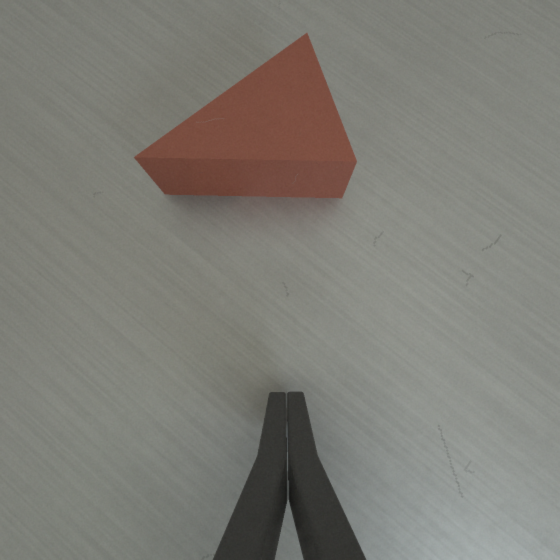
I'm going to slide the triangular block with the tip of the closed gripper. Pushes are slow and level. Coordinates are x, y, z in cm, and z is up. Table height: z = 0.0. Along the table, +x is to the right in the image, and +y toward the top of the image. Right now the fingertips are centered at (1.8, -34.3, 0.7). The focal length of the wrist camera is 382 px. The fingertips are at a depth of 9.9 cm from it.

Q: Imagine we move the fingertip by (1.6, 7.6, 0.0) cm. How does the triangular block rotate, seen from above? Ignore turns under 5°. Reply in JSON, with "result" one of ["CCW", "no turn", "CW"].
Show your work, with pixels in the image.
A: The push goes from (286, 415) to (341, 140).
In the image, it goes mostly up.
The center of mass is at (268, 140). Projected to the push's height, it's at (269, 149).
The push's line passes right of the center of mass.
Pushing up, right of the center of mass, turns it counterclockwise.
Answer: {"result": "CCW"}

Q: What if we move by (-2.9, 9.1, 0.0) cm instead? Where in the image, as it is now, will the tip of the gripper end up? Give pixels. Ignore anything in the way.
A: (186, 94)
